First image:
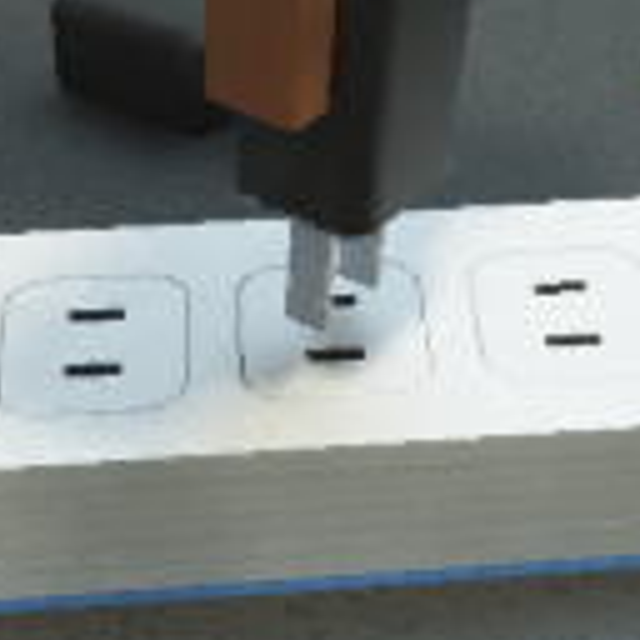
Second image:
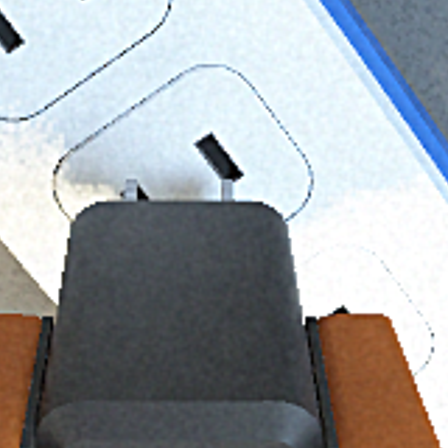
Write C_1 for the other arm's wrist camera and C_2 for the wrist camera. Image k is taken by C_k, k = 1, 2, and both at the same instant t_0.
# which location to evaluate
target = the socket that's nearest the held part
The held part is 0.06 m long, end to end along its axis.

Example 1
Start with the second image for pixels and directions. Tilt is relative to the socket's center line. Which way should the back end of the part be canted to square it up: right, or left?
It should be canted left.
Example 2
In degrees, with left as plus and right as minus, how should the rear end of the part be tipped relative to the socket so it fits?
+3°
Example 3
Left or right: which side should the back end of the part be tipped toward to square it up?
Left
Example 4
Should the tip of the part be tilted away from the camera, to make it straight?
Yes
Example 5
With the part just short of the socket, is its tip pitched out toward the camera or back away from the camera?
Out toward the camera
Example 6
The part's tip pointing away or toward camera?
toward
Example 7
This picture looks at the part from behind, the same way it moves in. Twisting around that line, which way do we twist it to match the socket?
Counterclockwise.
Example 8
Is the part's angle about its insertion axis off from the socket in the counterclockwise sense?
No.
